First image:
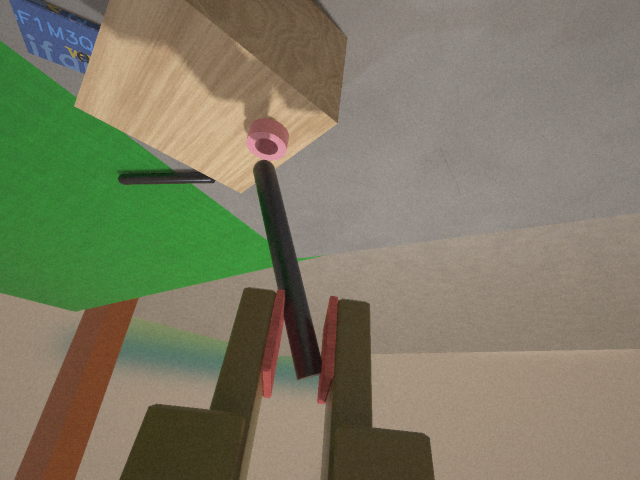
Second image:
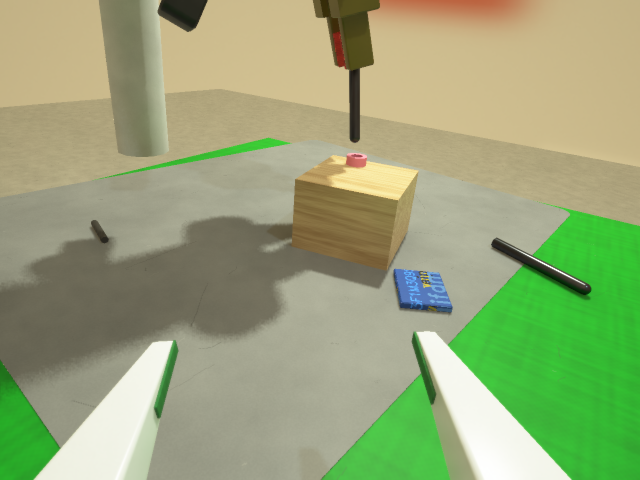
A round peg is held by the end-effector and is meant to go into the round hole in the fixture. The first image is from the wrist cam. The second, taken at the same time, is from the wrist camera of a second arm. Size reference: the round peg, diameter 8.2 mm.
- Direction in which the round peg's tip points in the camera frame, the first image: [-0.25, -0.88, 0.39]
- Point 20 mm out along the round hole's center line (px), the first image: [256, 188]
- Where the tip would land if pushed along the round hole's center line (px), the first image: [267, 142]
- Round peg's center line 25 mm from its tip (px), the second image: [354, 109]
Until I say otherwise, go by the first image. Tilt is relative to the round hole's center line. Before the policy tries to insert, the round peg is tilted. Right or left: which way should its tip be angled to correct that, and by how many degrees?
Right, 20.1 degrees
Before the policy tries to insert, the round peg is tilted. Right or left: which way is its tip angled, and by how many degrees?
Left, 20.1 degrees
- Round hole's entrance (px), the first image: [266, 146]
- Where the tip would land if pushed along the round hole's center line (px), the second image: [353, 155]
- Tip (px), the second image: [354, 142]
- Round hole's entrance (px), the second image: [356, 155]
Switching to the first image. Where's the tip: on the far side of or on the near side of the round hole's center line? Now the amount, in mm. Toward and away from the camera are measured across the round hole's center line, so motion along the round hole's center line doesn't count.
2.8 mm to the near side
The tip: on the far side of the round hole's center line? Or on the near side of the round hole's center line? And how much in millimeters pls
2.8 mm to the near side
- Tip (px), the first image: [262, 162]
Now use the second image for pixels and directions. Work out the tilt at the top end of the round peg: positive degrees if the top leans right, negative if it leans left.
-6.9°
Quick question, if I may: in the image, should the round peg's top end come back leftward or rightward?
It should come back 6.9° rightward.
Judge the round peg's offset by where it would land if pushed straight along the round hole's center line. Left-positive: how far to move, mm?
-2.7 mm
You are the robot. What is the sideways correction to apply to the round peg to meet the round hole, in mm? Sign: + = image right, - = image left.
+2.7 mm
